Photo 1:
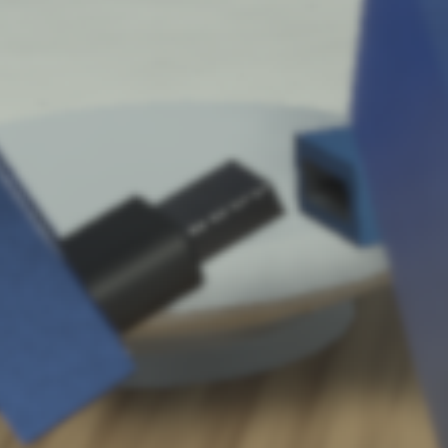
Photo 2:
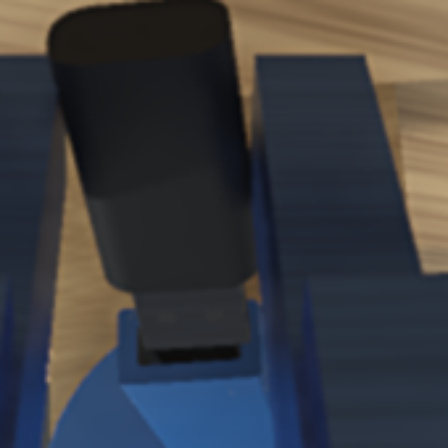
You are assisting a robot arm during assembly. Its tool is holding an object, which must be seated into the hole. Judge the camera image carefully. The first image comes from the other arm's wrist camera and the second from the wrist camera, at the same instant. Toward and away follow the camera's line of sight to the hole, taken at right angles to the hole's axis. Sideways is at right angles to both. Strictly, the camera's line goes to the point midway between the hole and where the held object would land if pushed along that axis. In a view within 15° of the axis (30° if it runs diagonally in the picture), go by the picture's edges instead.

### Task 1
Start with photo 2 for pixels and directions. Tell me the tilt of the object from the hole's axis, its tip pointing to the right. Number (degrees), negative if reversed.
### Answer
-9
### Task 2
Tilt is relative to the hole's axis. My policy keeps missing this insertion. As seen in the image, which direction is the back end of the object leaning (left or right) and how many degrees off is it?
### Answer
Right, 9 degrees
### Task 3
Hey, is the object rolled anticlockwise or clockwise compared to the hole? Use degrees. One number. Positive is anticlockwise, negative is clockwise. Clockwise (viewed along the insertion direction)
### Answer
0
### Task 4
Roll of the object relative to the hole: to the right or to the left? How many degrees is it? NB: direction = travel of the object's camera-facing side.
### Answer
0°
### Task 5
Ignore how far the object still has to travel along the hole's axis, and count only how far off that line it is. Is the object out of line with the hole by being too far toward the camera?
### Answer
Yes
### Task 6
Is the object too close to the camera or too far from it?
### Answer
Too close
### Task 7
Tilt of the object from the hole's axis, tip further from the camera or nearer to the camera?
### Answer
Nearer
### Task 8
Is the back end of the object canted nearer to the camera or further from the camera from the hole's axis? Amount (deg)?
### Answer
20° further
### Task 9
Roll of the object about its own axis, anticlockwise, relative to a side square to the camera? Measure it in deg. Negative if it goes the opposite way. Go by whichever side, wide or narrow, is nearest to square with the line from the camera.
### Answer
-10
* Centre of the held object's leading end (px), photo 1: (260, 184)
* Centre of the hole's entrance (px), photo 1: (325, 190)
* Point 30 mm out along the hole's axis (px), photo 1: (79, 232)
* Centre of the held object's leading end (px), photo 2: (197, 333)
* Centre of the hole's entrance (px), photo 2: (188, 342)
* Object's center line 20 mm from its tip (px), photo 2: (173, 209)
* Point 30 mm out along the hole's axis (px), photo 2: (143, 251)
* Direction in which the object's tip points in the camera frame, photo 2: [0.15, 0.76, 0.63]
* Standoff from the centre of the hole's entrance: 7.1 mm
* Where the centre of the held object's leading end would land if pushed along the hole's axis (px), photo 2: (206, 351)
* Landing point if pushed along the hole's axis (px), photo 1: (317, 175)
